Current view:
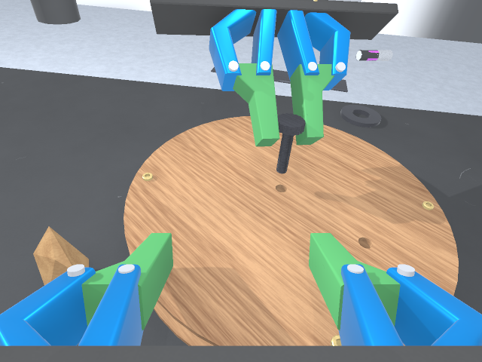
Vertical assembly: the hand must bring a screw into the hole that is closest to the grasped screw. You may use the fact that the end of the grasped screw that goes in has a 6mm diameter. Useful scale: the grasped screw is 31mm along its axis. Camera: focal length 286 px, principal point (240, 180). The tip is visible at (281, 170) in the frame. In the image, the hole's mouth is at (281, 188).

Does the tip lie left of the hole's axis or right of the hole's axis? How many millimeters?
2 mm left
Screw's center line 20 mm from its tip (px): (287, 139)
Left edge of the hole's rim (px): (275, 187)
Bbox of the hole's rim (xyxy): [275, 184, 286, 192]
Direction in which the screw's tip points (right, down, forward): [-0.06, 0.77, 0.64]
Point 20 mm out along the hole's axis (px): (287, 161)
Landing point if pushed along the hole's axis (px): (277, 187)
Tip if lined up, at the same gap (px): (284, 171)
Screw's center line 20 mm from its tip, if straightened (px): (287, 140)
